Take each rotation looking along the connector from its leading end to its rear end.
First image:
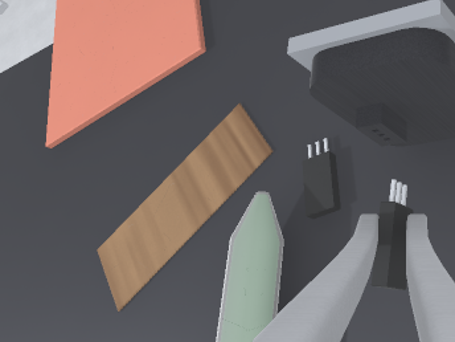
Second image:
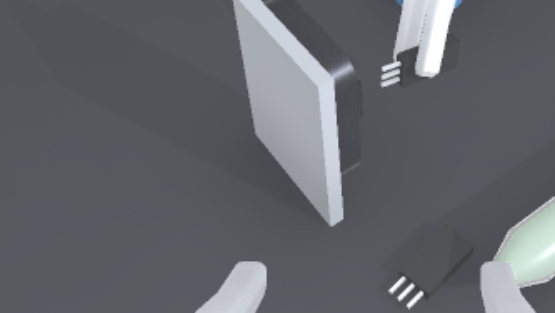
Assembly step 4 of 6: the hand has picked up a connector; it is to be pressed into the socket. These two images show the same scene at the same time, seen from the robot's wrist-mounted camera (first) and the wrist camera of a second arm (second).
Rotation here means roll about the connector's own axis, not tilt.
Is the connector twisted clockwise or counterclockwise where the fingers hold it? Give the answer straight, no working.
clockwise
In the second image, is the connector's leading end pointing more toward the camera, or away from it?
toward
